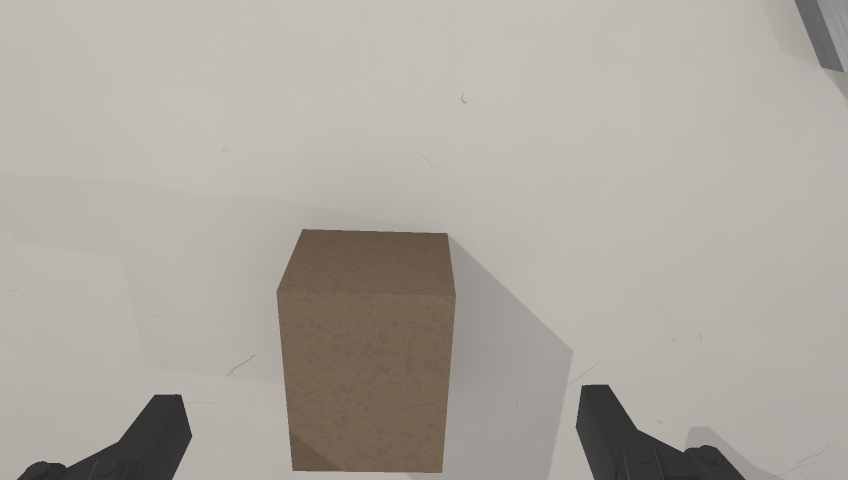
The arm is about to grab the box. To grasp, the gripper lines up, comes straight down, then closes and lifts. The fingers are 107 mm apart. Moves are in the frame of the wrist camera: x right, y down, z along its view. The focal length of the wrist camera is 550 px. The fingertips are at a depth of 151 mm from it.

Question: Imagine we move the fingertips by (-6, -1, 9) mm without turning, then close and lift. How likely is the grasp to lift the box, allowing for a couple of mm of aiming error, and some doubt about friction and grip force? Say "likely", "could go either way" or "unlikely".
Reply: unlikely
